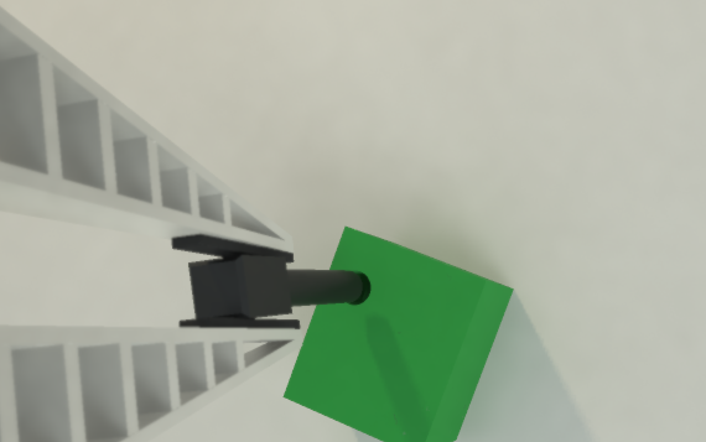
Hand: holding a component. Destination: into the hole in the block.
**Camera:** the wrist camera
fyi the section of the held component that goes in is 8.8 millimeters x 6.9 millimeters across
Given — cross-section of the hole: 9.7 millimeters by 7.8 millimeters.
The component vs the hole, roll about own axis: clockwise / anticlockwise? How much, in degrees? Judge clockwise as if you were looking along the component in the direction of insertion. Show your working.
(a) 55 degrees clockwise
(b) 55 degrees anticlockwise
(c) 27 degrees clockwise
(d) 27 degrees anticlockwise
Across its tip, its midline runs from [345, 270] to [349, 302]
Matched to the hole, that would run from [352, 271] to [342, 301]
So it's rolled about 27° anticlockwise
=> d
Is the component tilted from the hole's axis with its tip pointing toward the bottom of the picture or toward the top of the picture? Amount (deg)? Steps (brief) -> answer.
Tip at [347, 286]
50 mm back along its center line: [235, 289]
If it were straight, that would be at [242, 269]
The difference has a component of 20.2 px toward the bottom of the picture
At about 4.87 px/mm, that's 20.2 / 4.87 = 4.1 mm
Its tail end leans asin(4.1 / 50) = 5° that way, so its tip points toward the top of the picture
=> Up, 5 degrees
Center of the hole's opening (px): [354, 287]
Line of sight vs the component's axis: 27 degrees
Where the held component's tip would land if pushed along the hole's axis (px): [357, 288]
